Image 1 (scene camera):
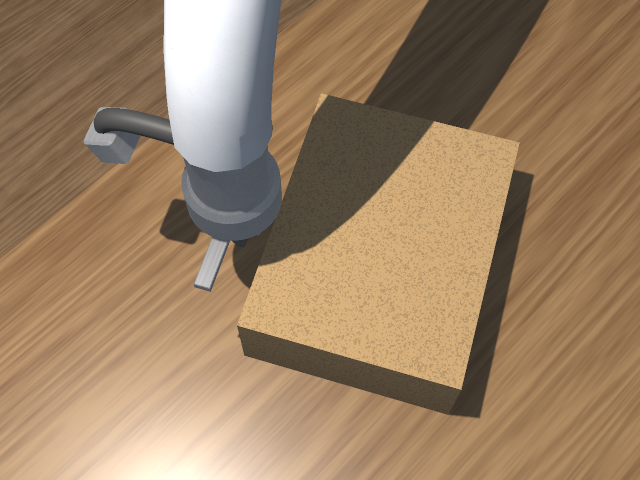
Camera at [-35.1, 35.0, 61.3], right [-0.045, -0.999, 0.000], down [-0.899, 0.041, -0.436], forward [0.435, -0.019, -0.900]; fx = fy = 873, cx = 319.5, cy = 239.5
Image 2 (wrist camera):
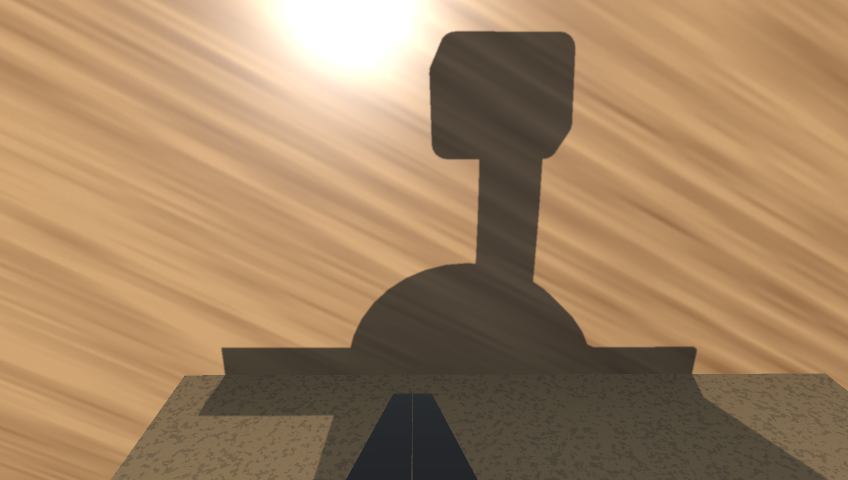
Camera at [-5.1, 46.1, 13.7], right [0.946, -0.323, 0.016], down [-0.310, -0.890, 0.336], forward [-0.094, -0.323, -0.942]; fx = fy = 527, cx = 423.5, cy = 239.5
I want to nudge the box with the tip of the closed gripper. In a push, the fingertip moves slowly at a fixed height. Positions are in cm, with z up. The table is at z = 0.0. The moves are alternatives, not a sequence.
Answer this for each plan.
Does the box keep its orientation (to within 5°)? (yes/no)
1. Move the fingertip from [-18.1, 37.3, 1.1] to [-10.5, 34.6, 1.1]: no
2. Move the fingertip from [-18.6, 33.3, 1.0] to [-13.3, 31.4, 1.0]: yes
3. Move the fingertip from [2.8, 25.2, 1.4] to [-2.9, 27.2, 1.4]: yes
